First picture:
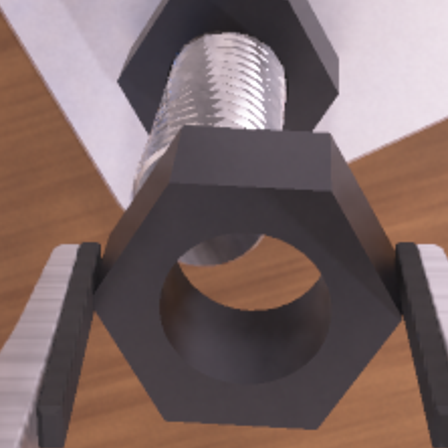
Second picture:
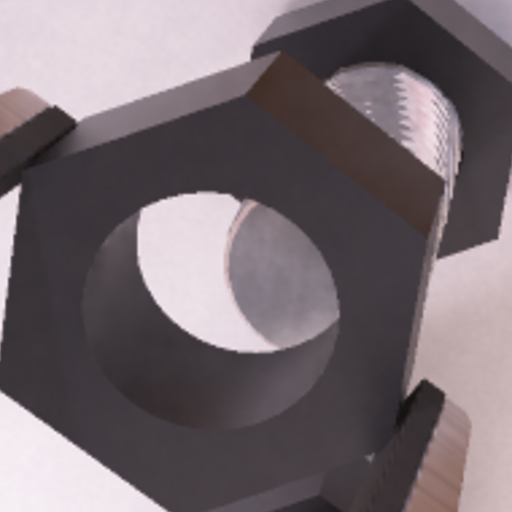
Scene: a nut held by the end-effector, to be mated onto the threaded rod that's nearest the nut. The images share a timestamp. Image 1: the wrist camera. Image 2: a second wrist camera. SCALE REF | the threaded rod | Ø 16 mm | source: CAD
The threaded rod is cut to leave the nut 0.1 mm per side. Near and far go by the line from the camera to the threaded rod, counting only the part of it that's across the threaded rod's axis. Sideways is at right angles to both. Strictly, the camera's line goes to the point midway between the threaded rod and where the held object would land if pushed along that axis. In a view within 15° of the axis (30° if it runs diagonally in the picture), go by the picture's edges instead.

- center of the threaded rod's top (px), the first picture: [201, 206]
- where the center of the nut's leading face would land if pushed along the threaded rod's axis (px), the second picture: [267, 218]
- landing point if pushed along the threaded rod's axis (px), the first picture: [255, 213]
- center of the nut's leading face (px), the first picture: [251, 241]
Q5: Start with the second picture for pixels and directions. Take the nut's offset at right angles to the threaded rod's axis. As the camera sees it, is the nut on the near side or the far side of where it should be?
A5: the near side
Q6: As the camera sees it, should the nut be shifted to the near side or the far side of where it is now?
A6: the far side
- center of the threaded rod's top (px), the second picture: [325, 269]
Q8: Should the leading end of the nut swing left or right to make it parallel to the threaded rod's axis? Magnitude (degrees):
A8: left, 1°
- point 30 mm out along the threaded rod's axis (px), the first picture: [168, 360]
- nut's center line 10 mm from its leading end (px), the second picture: [223, 293]
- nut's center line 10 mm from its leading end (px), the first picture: [247, 290]
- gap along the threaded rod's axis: 6.4 mm
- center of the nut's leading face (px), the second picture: [252, 246]
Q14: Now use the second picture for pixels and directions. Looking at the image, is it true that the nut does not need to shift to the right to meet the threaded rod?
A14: No
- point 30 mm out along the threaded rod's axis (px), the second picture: [254, 440]
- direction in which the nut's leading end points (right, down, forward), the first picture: [0.05, -0.33, 0.94]
